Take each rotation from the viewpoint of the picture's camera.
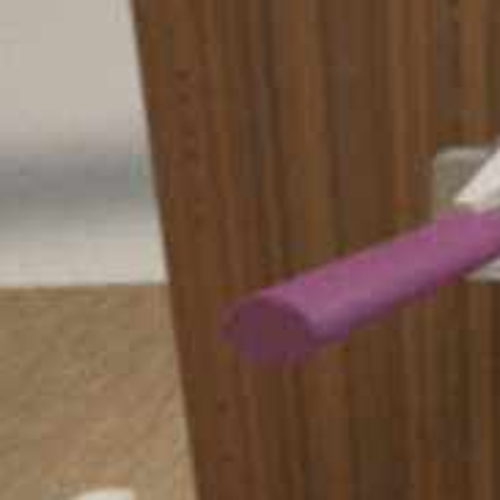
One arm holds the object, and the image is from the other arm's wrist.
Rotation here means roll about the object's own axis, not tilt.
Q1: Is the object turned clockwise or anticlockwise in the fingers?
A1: Anticlockwise
